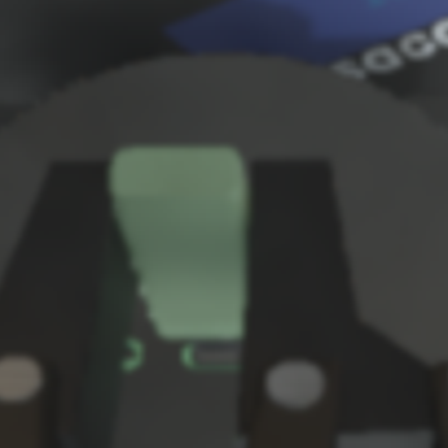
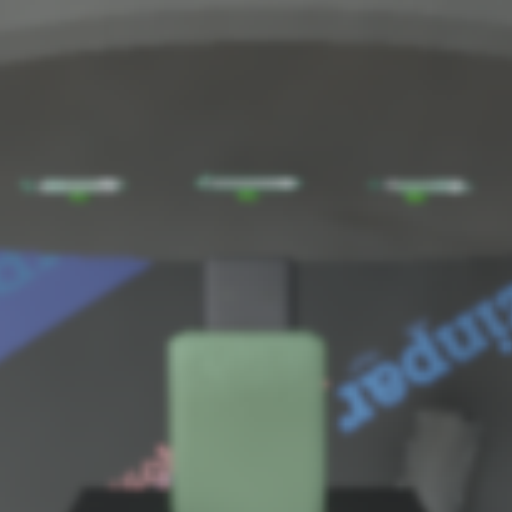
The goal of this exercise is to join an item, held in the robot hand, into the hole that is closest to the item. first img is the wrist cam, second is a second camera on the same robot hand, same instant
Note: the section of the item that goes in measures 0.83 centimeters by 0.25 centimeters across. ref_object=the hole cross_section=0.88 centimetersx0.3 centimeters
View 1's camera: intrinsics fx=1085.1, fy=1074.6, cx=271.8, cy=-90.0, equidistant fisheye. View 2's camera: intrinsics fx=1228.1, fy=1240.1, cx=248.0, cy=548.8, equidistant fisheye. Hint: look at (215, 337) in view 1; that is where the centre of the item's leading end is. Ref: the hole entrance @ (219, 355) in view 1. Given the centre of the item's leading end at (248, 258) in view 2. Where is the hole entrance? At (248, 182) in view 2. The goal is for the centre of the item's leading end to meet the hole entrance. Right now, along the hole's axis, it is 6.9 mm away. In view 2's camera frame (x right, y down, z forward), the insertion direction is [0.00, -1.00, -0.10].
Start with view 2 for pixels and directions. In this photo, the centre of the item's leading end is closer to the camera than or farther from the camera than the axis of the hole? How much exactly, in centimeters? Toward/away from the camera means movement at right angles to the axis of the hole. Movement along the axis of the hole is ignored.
0.00 cm

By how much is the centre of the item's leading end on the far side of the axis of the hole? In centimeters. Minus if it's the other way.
0.00

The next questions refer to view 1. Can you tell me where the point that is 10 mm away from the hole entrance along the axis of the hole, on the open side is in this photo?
(213, 328)

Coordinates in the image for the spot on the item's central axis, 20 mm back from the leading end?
(199, 275)

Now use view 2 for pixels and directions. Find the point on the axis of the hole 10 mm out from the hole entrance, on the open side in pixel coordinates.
(248, 293)

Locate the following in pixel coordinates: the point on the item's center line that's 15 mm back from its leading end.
(248, 427)

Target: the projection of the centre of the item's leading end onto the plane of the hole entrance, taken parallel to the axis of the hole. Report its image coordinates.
(248, 182)

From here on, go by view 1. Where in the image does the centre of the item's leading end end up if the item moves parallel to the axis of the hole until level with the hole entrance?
(219, 355)
